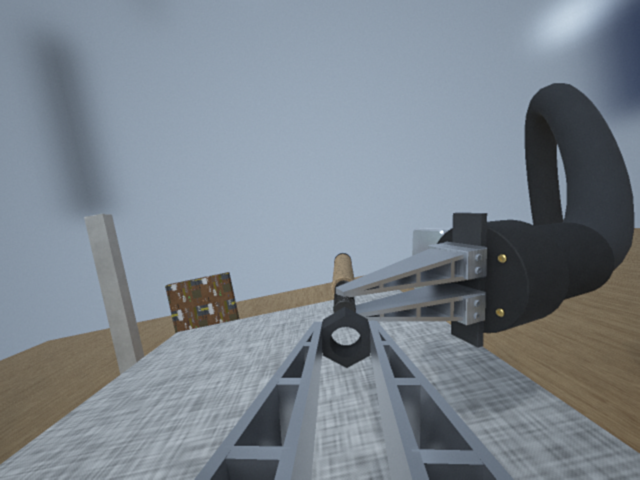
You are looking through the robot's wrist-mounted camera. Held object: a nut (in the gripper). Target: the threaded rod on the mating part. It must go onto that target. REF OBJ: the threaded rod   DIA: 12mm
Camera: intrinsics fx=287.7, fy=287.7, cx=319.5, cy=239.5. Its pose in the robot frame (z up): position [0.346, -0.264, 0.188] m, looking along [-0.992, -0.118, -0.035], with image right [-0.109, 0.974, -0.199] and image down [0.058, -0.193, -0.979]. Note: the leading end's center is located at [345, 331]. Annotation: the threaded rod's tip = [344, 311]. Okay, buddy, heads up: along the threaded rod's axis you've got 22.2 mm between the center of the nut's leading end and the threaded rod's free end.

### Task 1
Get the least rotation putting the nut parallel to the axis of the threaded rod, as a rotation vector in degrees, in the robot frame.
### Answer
[0, 0, 0]

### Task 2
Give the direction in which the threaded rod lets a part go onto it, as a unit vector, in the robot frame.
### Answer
[-1.00, -0.02, 0.08]
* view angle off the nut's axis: 26°
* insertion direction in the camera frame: [0.07, -0.13, 0.99]
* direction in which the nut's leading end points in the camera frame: [0.08, -0.14, 0.99]
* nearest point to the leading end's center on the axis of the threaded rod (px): [345, 330]
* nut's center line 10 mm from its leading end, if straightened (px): [346, 342]
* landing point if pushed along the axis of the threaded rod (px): [344, 311]
